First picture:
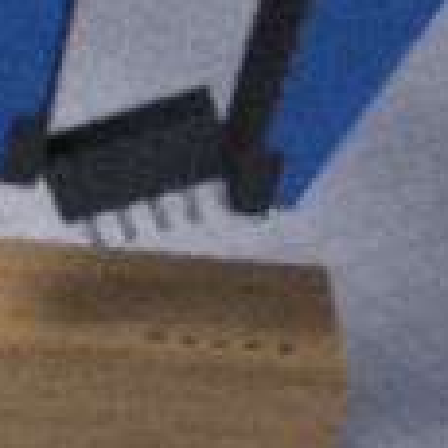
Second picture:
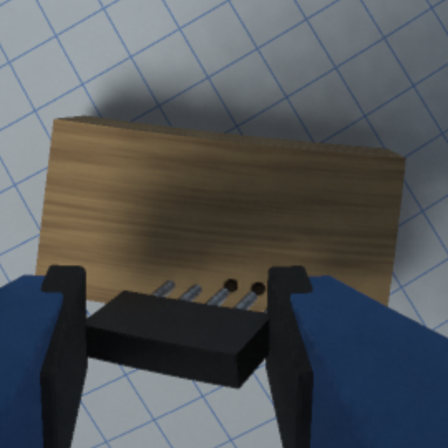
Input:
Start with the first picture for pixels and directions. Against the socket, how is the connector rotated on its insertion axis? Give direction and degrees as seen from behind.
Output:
Anticlockwise 7°

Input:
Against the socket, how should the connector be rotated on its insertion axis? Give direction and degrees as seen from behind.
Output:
Clockwise 7°

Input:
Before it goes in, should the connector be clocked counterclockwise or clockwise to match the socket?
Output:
clockwise

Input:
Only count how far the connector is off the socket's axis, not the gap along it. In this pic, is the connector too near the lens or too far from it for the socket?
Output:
Too far

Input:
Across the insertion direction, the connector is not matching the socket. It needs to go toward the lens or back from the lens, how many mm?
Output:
Toward the lens, 1.5 mm.

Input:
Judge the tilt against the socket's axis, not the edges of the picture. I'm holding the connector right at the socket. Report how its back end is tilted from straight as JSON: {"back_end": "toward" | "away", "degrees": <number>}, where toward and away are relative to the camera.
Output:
{"back_end": "toward", "degrees": 21}

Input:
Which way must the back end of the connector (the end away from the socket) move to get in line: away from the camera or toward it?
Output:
Away from the camera

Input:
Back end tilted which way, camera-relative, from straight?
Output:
Toward the camera.

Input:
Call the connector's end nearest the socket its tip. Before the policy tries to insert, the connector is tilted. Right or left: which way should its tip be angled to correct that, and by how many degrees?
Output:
Left, 19 degrees

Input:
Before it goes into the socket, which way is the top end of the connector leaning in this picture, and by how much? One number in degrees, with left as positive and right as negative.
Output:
19°

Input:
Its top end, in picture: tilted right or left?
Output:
left

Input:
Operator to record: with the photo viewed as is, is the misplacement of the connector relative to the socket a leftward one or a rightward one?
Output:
Leftward

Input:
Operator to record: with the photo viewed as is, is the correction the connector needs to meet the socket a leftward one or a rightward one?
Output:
Rightward

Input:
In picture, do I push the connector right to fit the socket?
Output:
Yes
